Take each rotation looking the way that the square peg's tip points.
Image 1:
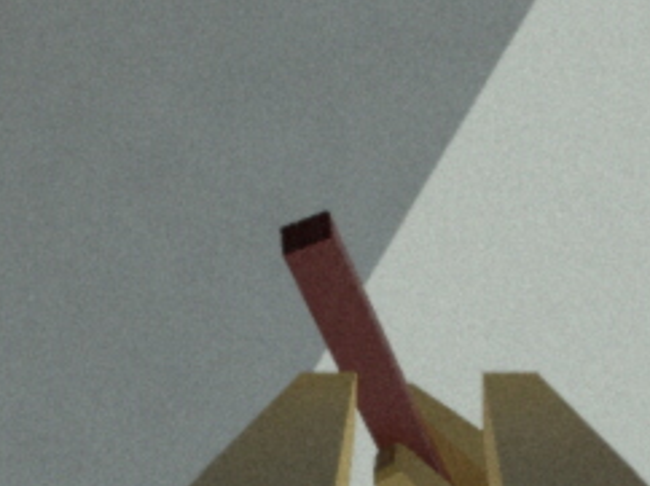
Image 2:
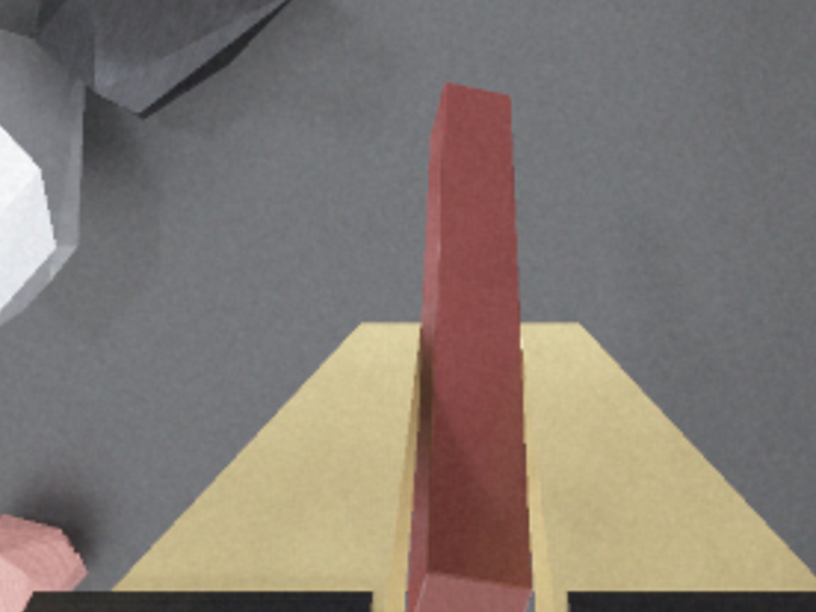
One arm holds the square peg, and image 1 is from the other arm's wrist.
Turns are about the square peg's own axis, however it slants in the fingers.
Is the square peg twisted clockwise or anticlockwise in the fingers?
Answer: Clockwise

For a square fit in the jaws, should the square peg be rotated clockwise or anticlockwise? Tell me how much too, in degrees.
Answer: Anticlockwise, 13°
